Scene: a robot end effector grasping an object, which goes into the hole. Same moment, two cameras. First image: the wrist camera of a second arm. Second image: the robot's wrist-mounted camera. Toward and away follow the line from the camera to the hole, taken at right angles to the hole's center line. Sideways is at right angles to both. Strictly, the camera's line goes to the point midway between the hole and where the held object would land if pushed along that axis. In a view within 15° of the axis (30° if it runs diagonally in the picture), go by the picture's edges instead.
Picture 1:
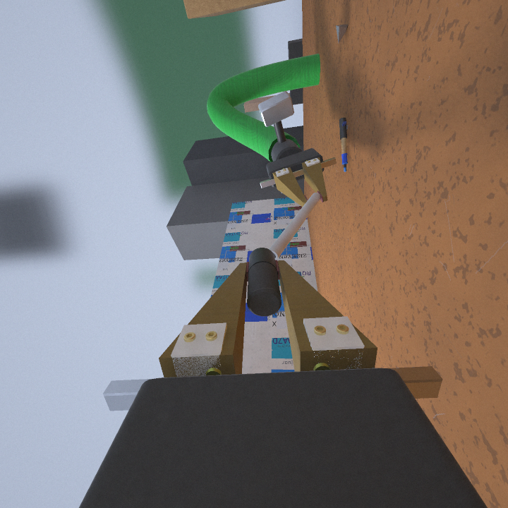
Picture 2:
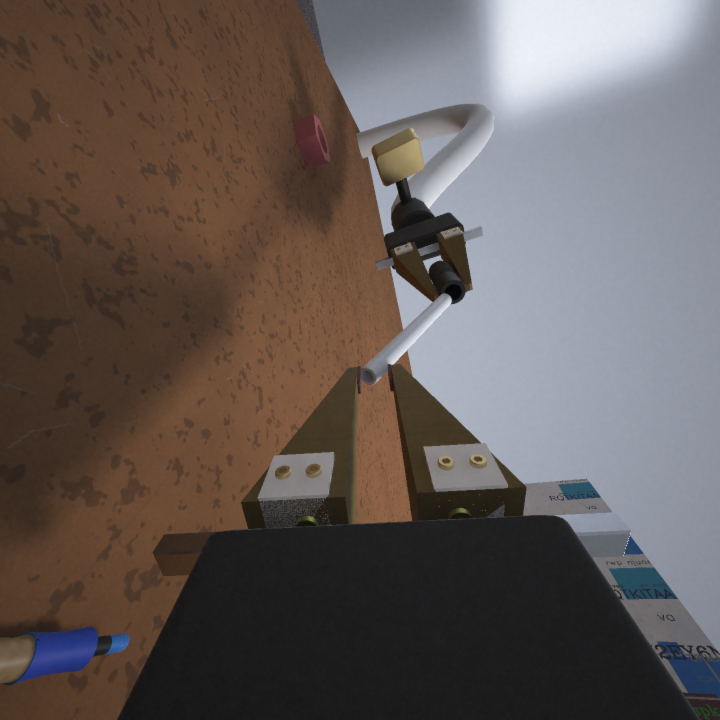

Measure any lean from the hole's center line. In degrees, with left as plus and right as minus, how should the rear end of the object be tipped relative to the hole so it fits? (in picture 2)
-25°
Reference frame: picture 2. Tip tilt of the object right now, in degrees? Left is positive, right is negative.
-25°
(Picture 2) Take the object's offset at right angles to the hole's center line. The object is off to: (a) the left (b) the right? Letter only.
a
